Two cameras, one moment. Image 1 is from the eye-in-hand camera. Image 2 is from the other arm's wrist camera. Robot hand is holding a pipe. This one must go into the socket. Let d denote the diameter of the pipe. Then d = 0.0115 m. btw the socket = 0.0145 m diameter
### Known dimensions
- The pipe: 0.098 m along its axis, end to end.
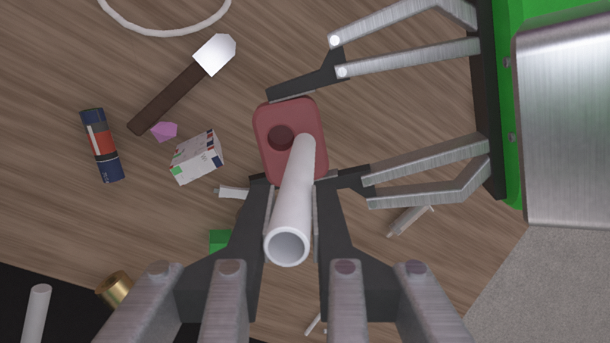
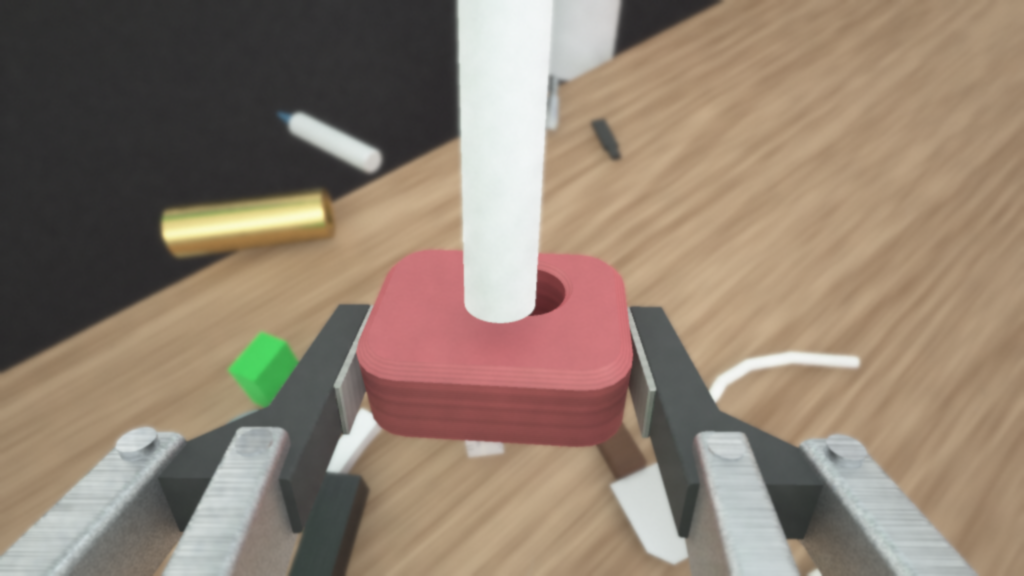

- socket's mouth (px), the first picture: (280, 139)
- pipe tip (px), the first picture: (304, 143)
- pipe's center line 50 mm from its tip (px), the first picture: (298, 178)
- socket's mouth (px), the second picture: (526, 286)
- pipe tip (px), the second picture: (499, 302)
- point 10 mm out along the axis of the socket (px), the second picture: (526, 240)
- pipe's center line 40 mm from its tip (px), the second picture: (504, 37)
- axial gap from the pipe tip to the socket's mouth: 6 mm
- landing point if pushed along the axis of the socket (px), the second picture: (500, 327)
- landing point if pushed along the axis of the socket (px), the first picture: (304, 140)
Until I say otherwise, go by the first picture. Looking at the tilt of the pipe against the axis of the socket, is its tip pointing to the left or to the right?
right
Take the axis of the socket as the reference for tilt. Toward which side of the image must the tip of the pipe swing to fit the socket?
Left
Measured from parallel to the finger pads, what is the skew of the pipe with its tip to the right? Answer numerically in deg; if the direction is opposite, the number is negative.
+3
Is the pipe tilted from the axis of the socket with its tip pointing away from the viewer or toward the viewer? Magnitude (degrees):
away, 1°
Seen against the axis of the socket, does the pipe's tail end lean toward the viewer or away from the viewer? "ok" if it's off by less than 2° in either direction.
ok
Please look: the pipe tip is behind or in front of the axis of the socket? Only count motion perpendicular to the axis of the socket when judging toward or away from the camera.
behind
